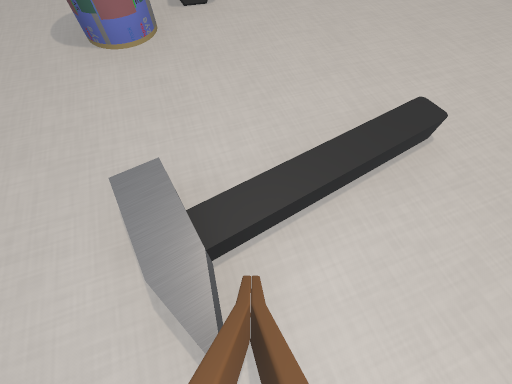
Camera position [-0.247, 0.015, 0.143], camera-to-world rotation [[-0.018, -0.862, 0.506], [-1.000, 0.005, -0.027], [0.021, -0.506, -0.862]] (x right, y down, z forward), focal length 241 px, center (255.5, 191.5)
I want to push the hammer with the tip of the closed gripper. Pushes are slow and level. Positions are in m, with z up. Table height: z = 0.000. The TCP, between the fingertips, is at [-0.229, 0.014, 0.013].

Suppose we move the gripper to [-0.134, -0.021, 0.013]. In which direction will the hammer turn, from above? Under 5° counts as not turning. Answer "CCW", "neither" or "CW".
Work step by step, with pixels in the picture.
The push goes from [250, 293] to [299, 147].
In the picture, it goes mostly up.
The center of mass is at [190, 231].
The push's line passes right of the center of mass.
Pushing up, right of the center of mass, turns it counterclockwise.
Answer: CCW
